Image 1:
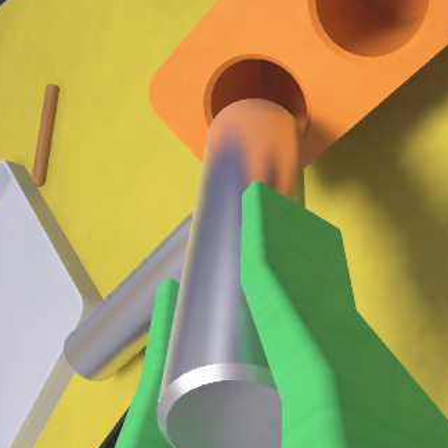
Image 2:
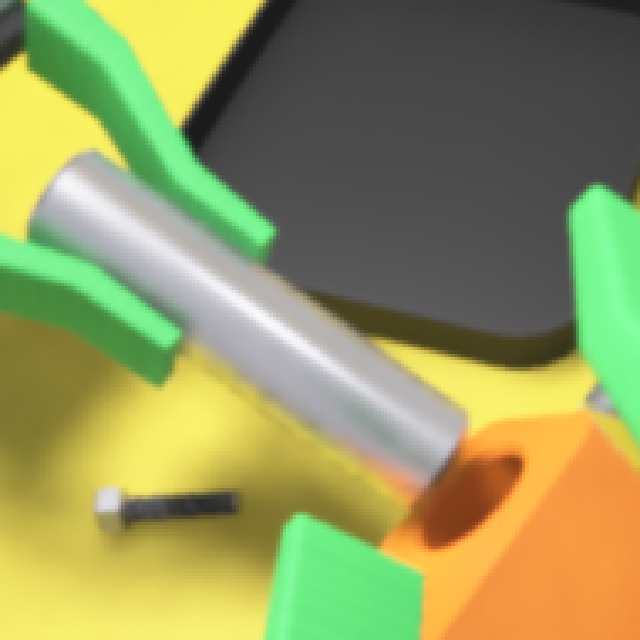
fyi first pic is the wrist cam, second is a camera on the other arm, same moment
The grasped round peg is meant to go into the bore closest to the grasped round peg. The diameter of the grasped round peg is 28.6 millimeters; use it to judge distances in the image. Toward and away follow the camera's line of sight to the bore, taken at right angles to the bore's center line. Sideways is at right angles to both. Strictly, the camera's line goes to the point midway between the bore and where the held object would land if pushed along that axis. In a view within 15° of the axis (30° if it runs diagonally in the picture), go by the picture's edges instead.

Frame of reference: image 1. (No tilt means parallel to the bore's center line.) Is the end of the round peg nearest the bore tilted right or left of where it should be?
left
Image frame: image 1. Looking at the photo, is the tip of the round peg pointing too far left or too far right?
It's pointing too far left.
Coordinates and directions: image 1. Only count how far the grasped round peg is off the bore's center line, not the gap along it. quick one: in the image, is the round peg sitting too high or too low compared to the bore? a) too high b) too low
b
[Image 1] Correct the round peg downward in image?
No
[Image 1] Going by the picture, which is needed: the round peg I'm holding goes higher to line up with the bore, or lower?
higher
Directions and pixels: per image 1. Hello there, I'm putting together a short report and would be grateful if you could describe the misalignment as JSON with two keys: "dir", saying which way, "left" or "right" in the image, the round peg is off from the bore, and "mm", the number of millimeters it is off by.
{"dir": "right", "mm": 2}
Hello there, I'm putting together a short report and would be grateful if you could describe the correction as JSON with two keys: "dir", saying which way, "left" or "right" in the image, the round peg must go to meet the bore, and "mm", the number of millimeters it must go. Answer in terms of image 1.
{"dir": "left", "mm": 2}
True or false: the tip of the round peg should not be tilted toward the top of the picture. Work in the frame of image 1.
True
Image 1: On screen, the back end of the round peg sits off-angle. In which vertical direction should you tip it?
Up
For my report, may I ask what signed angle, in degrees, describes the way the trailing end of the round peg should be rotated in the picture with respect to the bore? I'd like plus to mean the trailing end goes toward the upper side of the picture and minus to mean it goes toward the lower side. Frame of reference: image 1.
+6°
